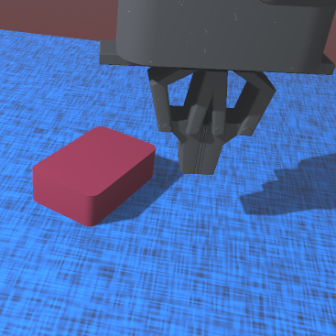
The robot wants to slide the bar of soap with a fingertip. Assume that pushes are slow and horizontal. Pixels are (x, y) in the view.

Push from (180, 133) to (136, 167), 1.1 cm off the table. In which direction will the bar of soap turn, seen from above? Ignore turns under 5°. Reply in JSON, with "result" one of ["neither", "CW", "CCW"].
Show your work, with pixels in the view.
In the view, it goes mostly left.
The center of mass is at (95, 172).
The push's line passes below the center of mass.
Pushing left, below the center of mass, turns it clockwise.
Answer: {"result": "CW"}
